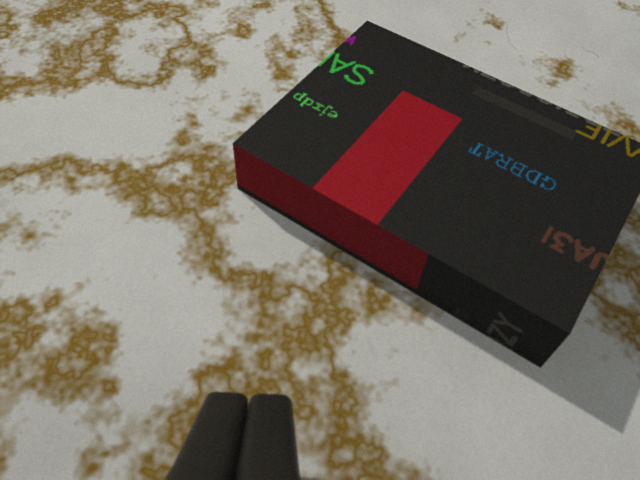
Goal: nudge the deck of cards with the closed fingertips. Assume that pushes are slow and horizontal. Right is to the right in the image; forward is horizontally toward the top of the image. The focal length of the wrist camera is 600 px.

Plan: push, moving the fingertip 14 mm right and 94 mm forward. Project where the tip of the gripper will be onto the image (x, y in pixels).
(322, 86)

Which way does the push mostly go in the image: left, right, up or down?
up

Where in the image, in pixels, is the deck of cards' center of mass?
(442, 170)

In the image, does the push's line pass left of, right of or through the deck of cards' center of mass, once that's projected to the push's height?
Left of it

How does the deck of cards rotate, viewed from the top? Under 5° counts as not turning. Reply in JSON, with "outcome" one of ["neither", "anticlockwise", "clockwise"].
{"outcome": "clockwise"}
